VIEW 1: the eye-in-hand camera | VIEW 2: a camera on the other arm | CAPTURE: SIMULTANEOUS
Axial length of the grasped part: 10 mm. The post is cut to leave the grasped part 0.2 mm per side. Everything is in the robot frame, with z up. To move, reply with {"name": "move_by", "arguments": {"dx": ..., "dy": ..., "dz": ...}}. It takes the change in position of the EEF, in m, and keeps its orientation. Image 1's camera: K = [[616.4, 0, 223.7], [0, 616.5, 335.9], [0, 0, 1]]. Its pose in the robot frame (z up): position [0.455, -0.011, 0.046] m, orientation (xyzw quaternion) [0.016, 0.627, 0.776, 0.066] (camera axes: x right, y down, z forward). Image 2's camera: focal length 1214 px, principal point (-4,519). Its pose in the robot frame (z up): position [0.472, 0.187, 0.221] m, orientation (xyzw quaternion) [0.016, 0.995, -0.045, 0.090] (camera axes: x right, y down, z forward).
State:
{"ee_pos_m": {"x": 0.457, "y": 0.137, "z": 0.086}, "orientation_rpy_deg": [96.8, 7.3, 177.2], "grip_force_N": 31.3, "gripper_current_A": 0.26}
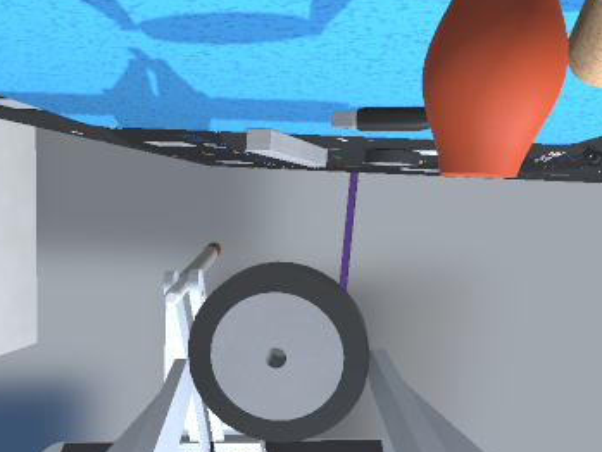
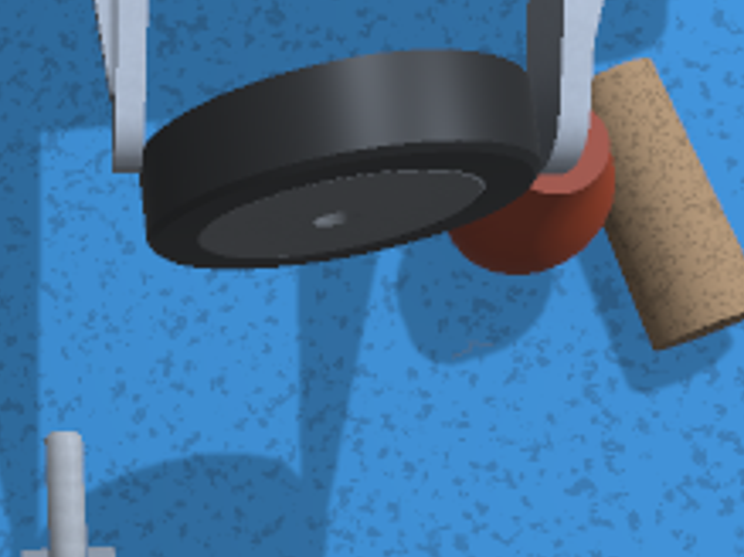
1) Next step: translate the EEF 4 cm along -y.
{"name": "move_by", "arguments": {"dx": 0.000, "dy": -0.040, "dz": 0.000}}
